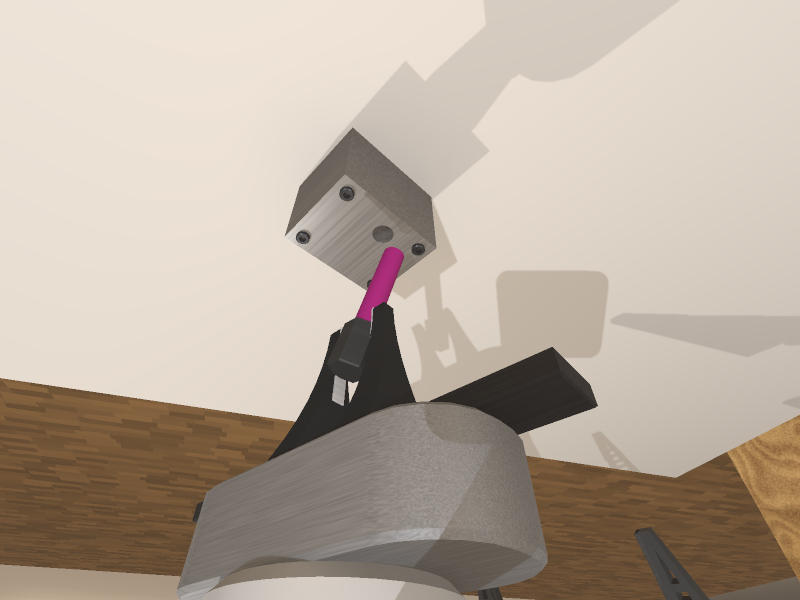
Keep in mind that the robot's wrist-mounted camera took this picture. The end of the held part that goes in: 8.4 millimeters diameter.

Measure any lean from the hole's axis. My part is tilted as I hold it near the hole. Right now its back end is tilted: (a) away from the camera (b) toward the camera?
a
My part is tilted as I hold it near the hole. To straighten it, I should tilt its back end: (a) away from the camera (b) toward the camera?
b
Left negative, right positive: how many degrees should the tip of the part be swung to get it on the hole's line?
-15.1°
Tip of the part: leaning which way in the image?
Right
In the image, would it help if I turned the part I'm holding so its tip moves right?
No
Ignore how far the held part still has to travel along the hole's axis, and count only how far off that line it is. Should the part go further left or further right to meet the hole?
left
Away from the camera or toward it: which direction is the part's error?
Away from the camera.
